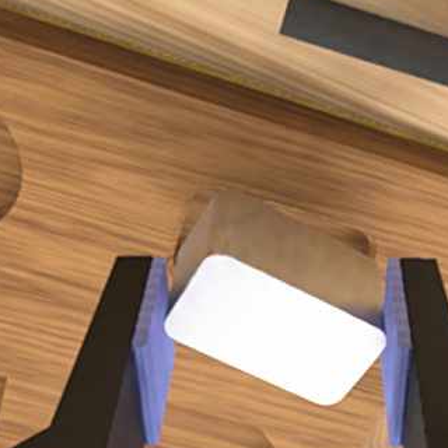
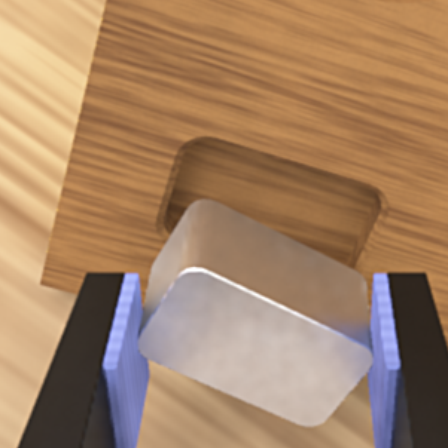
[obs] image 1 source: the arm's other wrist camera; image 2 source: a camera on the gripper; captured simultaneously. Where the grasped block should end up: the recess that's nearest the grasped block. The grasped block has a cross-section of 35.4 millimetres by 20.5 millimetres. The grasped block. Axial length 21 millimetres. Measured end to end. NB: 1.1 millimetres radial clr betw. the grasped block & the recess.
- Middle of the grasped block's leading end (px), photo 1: [279, 263]
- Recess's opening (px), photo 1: [270, 257]
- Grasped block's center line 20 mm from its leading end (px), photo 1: [276, 331]
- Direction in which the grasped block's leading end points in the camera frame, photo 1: [0.00, -0.57, 0.82]
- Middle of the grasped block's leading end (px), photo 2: [259, 277]
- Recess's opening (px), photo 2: [271, 218]
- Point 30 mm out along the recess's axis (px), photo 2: [268, 318]
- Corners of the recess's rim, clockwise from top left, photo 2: [189, 136], [389, 196], [345, 291], [157, 239]
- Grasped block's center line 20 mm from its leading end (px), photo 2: [256, 349]
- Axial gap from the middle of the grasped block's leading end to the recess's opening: 10.5 mm
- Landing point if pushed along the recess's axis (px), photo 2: [260, 245]
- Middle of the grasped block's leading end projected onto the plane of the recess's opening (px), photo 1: [280, 232]
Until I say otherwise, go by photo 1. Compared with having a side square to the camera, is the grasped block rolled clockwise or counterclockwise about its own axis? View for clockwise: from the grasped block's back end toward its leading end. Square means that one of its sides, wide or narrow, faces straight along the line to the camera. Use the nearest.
Clockwise
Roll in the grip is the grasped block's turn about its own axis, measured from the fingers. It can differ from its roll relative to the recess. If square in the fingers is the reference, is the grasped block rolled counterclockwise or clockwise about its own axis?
Clockwise
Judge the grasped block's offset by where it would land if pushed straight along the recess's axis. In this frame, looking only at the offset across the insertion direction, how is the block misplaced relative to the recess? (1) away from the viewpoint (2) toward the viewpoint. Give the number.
2
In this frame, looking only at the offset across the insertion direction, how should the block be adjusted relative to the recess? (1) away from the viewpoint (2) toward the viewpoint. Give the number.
1
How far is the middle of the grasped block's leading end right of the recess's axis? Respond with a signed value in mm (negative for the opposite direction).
1.8
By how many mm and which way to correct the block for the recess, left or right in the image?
1.8 mm left
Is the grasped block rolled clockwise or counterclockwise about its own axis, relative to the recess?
Clockwise
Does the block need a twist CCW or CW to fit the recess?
It needs a 12° twist CCW.
